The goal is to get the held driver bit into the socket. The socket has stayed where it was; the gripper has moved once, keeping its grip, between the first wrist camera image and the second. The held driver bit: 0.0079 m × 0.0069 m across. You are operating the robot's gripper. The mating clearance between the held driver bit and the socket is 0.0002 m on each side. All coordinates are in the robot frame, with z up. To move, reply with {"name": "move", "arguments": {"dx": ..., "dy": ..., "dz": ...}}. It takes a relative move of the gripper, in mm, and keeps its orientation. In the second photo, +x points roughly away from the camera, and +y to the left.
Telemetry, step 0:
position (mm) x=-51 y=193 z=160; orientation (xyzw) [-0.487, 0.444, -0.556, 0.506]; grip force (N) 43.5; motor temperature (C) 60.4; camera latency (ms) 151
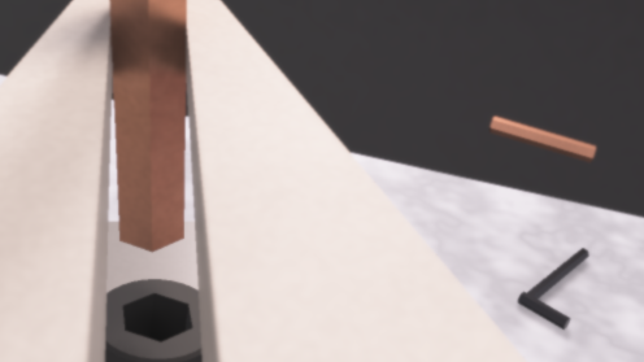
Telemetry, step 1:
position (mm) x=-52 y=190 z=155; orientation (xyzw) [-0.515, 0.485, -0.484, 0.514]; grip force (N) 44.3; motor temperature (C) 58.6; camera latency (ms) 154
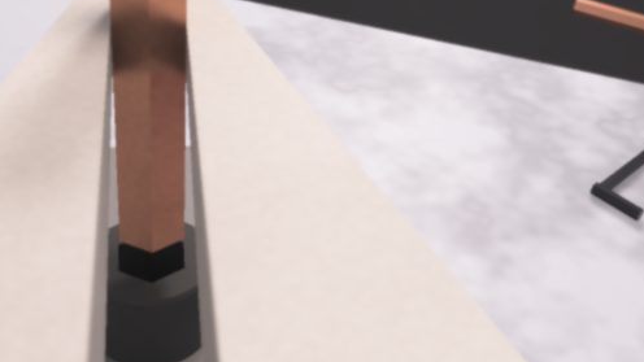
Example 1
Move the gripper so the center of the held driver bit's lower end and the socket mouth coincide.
{"name": "move", "arguments": {"dx": 0, "dy": 0, "dz": -4}}

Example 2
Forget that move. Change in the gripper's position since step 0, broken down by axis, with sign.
x=-1 y=-3 z=-5
